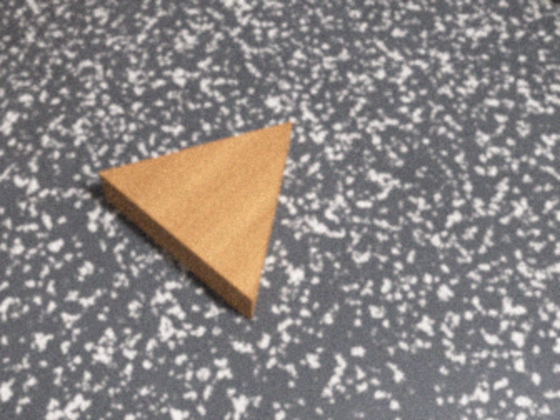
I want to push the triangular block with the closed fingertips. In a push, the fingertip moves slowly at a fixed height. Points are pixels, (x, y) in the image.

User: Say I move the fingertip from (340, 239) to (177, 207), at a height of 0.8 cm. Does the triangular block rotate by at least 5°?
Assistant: Yes
